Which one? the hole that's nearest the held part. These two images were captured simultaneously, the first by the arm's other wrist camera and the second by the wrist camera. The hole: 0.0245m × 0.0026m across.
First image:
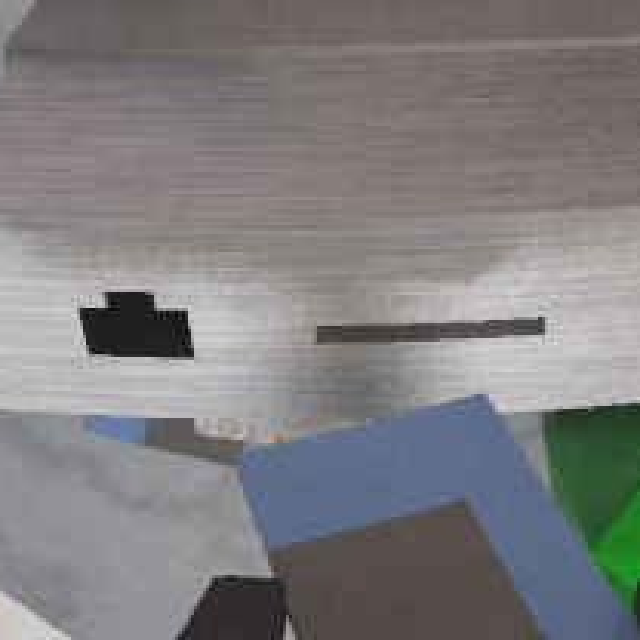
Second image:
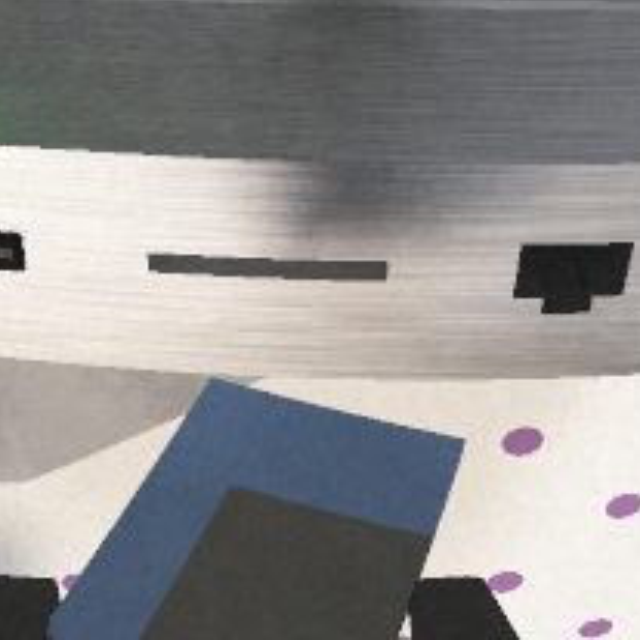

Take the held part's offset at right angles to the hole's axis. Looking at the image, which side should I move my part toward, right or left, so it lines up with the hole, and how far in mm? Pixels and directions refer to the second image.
Left, 7.1 mm
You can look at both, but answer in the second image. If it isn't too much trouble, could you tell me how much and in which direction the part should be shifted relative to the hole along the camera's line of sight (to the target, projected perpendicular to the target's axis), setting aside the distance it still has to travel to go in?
3.3 mm toward the camera
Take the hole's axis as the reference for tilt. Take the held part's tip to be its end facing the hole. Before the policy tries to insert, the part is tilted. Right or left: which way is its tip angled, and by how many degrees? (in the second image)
Right, 17.9 degrees
